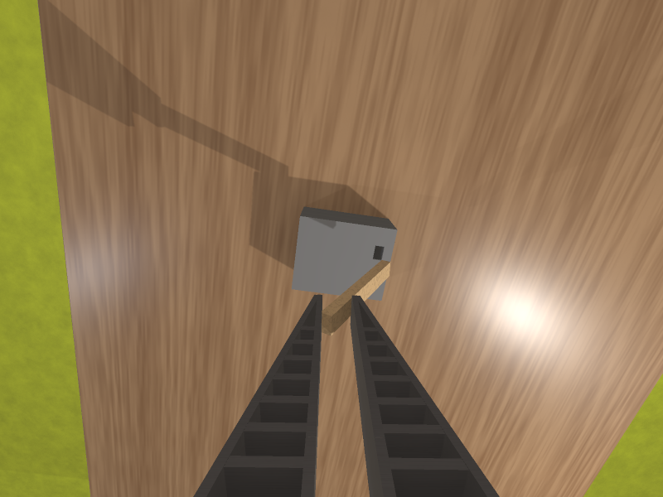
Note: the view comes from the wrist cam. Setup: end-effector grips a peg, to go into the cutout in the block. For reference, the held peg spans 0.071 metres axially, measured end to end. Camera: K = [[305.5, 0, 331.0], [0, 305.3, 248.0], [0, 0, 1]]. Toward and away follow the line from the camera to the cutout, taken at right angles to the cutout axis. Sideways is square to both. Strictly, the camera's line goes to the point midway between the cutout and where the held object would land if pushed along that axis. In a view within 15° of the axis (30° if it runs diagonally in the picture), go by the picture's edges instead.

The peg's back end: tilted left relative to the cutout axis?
yes
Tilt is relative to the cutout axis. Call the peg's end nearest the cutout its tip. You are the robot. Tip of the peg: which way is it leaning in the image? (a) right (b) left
a
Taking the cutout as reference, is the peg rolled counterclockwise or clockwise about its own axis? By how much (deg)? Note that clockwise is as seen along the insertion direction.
counterclockwise, 7°
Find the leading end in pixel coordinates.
(385, 268)
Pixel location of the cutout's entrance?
(378, 253)
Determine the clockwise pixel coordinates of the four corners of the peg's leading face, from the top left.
(381, 259), (390, 261), (389, 276), (380, 274)
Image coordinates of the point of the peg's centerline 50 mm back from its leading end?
(348, 303)
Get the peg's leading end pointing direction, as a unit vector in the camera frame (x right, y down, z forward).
[0.50, -0.28, 0.82]
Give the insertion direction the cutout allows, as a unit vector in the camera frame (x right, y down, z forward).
[-0.01, -0.32, 0.95]
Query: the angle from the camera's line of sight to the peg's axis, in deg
29°
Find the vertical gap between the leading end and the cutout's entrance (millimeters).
29 mm
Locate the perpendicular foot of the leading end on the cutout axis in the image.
(385, 269)
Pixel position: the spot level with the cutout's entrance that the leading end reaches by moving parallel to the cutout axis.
(378, 252)
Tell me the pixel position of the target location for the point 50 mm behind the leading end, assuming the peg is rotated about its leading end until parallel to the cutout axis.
(404, 310)
